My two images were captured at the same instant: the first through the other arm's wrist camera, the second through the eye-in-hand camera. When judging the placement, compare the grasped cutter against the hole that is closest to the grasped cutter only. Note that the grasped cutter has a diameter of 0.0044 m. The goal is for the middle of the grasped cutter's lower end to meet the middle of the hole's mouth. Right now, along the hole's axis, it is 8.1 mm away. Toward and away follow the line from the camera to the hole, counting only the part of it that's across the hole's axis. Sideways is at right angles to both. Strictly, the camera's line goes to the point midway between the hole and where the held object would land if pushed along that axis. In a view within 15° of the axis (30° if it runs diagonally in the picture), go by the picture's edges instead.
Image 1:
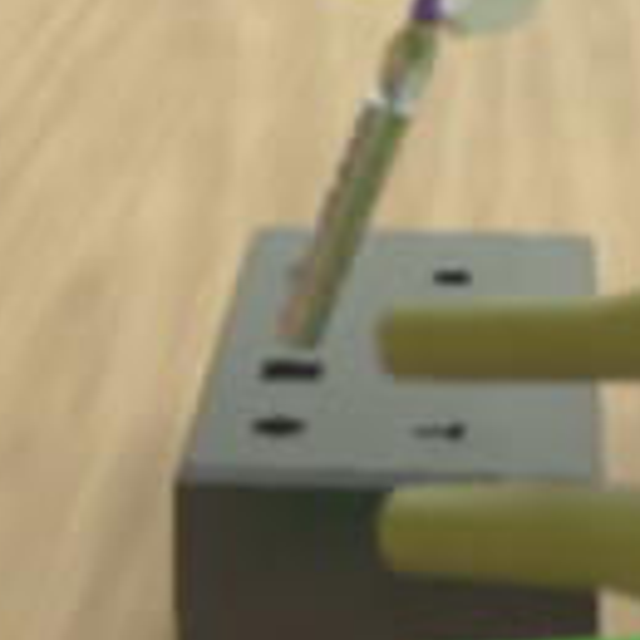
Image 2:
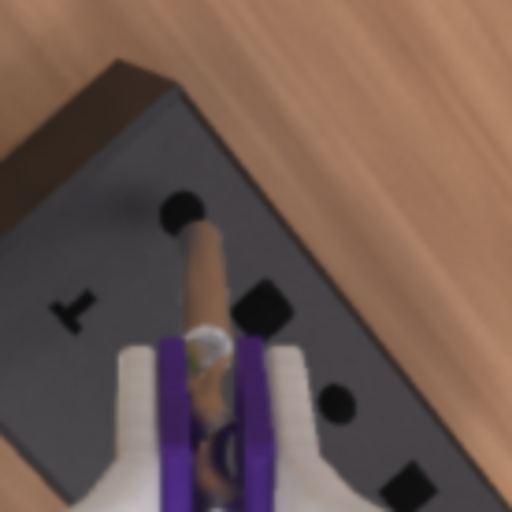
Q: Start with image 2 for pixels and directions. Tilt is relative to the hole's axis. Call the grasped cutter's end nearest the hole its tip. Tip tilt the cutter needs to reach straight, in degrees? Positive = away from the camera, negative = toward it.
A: -10°
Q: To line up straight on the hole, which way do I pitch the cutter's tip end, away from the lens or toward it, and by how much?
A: Toward the lens, 10°
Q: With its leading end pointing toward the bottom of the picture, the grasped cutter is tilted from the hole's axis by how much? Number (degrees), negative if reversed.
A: -19
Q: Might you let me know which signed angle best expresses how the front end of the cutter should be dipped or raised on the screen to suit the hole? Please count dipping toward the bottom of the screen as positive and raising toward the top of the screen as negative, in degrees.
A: +19°
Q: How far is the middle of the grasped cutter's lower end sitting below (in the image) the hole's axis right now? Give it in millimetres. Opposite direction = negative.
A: 1.3
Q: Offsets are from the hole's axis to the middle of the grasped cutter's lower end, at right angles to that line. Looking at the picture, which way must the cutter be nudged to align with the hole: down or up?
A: Up
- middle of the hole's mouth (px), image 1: (278, 426)
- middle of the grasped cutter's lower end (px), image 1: (293, 340)
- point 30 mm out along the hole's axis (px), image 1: (277, 92)
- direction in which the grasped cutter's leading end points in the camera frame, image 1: [-0.34, 0.85, 0.41]
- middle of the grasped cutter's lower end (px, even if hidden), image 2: (199, 240)
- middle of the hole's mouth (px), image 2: (182, 214)
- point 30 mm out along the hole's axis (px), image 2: (300, 285)
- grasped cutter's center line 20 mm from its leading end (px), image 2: (205, 332)
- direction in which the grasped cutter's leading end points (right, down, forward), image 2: [0.00, -0.45, 0.90]
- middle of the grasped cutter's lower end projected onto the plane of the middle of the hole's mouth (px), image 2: (171, 223)
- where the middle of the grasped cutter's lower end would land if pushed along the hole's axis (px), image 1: (293, 427)
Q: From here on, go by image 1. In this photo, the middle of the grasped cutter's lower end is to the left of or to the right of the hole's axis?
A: right
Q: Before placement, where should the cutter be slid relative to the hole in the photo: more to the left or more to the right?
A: It should be slid more to the left.
